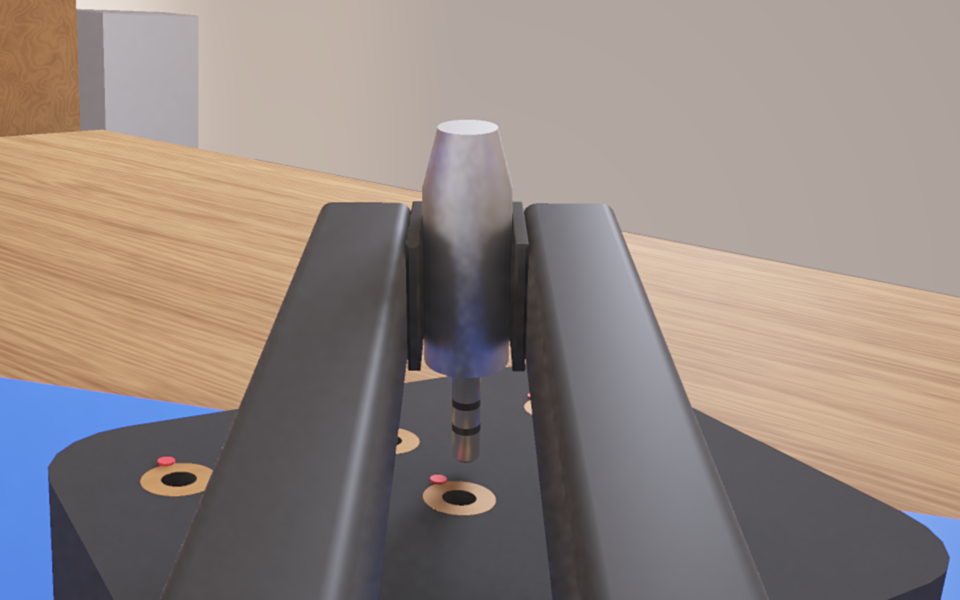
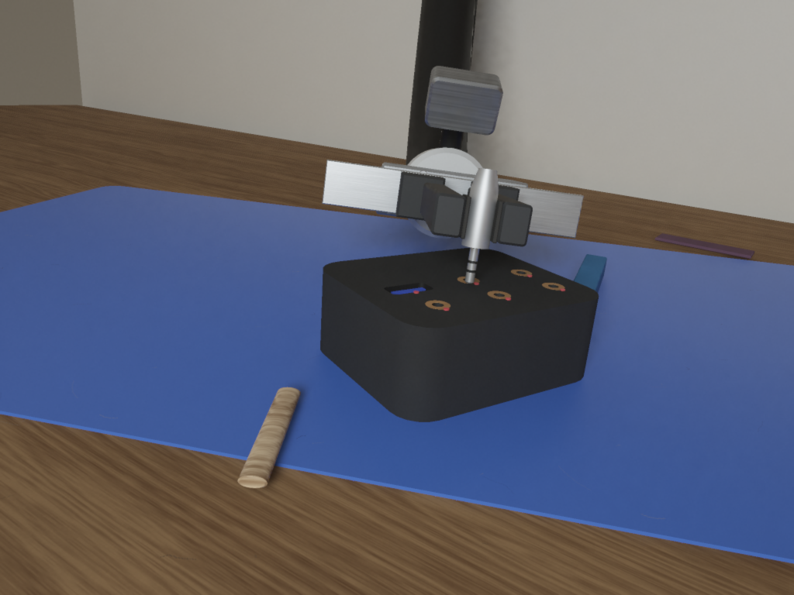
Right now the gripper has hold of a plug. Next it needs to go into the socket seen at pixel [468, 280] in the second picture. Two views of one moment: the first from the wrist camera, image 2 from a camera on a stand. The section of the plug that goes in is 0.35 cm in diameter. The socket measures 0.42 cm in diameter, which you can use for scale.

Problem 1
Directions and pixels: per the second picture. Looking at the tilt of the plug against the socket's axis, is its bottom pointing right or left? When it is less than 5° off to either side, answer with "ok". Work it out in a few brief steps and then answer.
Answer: Bottom at (469, 282)
30 mm back along its center line: (482, 203)
If it were straight, that would be at (478, 204)
The difference has a component of 3.8 px right
At about 2.76 px/mm, that's 3.8 / 2.76 = 1.4 mm
Its rear end leans asin(1.4 / 30) = 3° that way, so its bottom points left
Final answer: ok
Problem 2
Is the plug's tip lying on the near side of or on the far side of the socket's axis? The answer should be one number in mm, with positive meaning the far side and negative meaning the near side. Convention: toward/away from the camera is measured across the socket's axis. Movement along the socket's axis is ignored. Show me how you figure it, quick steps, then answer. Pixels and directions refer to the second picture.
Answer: The second picture: bottom at (469, 282), socket at (468, 280)
The first picture: bottom at (466, 457), socket at (459, 498)
Let g be the gap along the axis, d the offset away from the second picture's camera, and s the offset to the right in the second picture
s ≈ 0.5 mm
In the second picture it looks -1.0 mm out along the axis: 0.95 g + 0.3 d = -1.0
In the first picture it looks 5.1 mm out along the axis: 0.89 g - 0.45 d + 0.05 s = 5.1
Solving: g = 1.5 mm, d = -8.2 mm
Final answer: -8.2
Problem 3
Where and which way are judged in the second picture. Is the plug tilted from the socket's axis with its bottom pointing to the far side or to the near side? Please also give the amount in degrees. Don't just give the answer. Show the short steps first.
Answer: Bottom at (469, 282)
30 mm back along its center line: (482, 203)
If it were straight, that would be at (478, 204)
The difference has a component of 2.0 px to the far side
At about 0.52 px/mm, that's 2.0 / 0.52 = 3.8 mm
Its rear end leans asin(3.8 / 30) = 7° that way, so its bottom points to the near side
Final answer: Near side, 7°
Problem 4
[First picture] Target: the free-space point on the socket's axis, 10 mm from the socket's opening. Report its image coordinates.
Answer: (465, 420)
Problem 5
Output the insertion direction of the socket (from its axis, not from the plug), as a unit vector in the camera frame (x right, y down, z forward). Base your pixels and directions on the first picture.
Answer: [-0.07, 0.96, 0.27]
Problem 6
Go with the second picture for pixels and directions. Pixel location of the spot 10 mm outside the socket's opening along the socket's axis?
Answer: (471, 255)
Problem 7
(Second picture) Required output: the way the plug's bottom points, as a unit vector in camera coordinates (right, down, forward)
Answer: [-0.14, 0.97, 0.22]
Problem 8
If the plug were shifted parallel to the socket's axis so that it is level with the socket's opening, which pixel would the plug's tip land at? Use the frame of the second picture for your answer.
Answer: (468, 286)
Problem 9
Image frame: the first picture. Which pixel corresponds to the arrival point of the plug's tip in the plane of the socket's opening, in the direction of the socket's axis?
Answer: (465, 468)
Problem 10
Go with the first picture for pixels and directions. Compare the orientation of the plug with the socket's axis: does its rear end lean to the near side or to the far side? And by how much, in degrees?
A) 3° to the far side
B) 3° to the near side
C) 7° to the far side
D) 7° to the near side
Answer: D
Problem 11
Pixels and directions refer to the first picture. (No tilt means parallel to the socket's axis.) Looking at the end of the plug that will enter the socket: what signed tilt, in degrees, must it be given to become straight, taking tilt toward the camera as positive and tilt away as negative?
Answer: 7°
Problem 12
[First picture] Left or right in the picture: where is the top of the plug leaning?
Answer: Left
